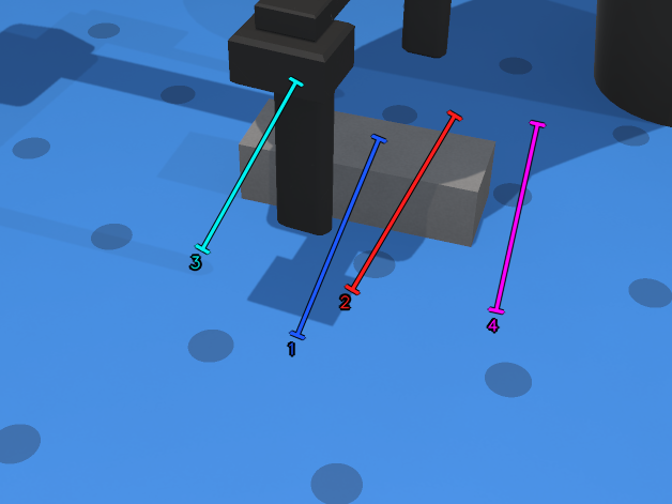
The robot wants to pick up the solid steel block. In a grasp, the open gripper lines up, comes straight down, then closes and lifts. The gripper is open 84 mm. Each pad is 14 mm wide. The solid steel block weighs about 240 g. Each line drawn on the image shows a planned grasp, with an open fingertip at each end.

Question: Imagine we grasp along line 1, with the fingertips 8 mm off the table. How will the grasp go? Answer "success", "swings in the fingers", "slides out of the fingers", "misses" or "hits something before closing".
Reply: success
